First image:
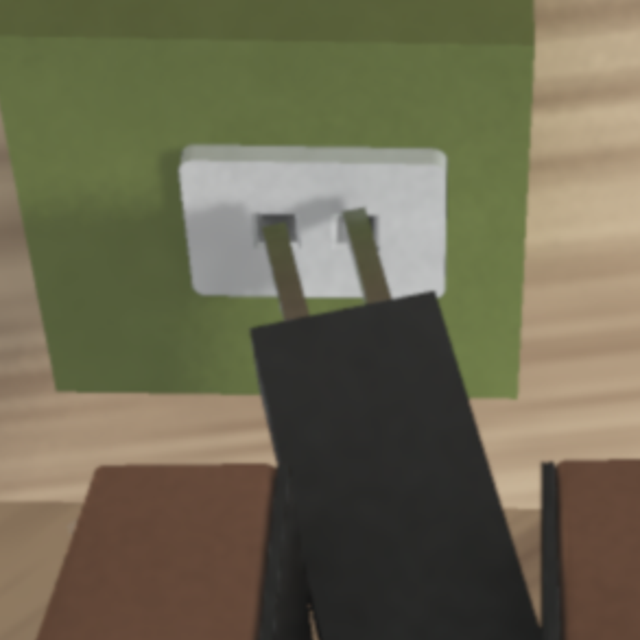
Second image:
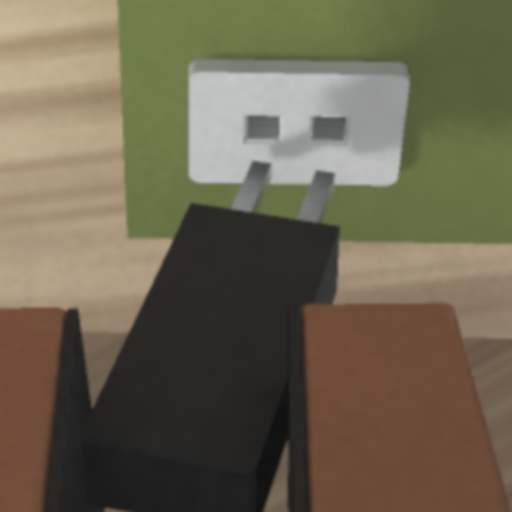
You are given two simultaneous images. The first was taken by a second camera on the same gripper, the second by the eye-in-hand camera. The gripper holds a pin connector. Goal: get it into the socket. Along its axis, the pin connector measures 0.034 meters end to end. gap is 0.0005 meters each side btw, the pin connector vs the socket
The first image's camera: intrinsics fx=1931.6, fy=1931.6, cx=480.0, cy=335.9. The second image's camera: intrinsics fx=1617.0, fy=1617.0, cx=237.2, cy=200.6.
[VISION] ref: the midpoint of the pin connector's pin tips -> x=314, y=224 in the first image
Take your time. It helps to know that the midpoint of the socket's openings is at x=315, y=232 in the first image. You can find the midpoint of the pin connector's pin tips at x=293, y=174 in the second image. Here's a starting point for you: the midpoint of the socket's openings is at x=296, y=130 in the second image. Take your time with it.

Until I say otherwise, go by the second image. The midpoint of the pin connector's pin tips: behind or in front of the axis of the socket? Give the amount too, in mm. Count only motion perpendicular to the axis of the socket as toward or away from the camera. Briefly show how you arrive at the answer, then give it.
The second image: leading end at x=293, y=174, socket at x=296, y=130
The first image: leading end at x=314, y=224, socket at x=315, y=232
Let g be the gap along the axis, d the offset away from the second image's camera, and s the offset to the right in the second image
s ≈ -0.3 mm
In the second image it looks 3.4 mm out along the axis: 0.68 g + 0.74 d = 3.4
In the first image it looks -0.5 mm out along the axis: 0.67 g - 0.73 d + 0.13 s = -0.5
Solving: g = 2.2 mm, d = 2.6 mm
So: 2.6 mm behind
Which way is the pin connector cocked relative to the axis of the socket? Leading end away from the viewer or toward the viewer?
away
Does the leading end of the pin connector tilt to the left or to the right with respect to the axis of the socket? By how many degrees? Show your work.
Leading end at x=293, y=174
30 mm back along its center line: x=186, y=442
If it were straight, that would be at x=303, y=495
The difference has a component of 114.6 px to the left
At about 15.54 px/mm, that's 114.6 / 15.54 = 7.4 mm
Its back end leans asin(7.4 / 30) = 14° that way, so its leading end points to the right
So: 14 deg right
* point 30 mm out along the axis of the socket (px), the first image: x=280, y=606
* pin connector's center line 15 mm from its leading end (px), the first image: x=366, y=415
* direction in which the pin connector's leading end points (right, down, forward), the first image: [-0.25, -0.77, 0.58]
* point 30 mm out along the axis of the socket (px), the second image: x=307, y=444
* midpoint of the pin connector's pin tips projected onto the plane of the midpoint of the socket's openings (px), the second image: x=292, y=155
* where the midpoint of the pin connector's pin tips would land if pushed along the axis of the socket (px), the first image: x=316, y=201
